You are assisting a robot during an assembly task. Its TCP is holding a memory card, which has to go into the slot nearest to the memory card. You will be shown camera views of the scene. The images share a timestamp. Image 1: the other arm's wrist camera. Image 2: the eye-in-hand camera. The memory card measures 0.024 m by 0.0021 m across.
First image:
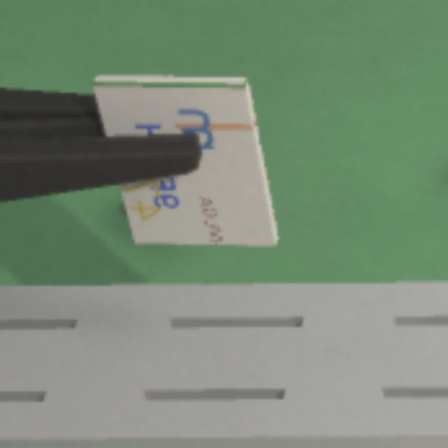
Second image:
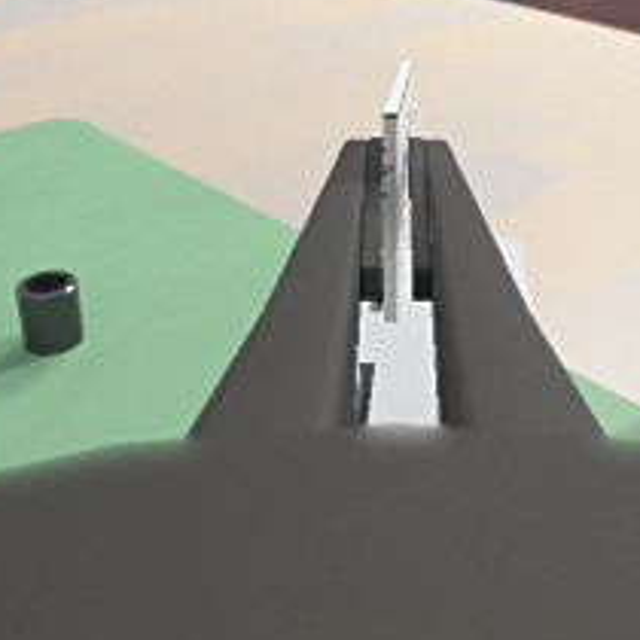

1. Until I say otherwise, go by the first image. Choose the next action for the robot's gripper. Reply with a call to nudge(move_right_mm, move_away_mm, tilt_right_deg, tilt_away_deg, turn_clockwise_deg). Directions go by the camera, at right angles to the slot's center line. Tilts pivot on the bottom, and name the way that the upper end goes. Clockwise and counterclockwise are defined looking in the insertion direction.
nudge(1.6, 5.8, 0, 0, -3)

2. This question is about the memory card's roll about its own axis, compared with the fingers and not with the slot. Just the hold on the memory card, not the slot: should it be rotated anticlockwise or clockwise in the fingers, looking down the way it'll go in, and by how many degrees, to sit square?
Anticlockwise, 6°
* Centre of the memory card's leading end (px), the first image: [207, 241]
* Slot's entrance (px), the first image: [235, 322]
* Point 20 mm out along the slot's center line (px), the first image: [215, 235]
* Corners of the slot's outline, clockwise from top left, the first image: [169, 318], [303, 317], [301, 326], [165, 327]
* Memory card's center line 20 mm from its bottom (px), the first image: [184, 143]
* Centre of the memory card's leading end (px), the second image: [398, 281]
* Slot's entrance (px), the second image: [361, 406]
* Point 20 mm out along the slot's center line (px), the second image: [360, 299]
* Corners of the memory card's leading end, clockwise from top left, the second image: [399, 245], [412, 245], [398, 323], [383, 323]
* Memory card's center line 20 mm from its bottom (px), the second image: [399, 162]
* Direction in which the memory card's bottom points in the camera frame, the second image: [0.00, 0.94, 0.35]
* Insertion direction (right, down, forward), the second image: [0.00, 0.94, 0.35]
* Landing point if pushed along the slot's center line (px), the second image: [398, 406]
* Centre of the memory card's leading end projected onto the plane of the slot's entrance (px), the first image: [230, 344]

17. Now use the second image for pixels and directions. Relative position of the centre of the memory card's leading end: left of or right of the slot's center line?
Right

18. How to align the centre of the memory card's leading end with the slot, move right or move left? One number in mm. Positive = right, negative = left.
-6
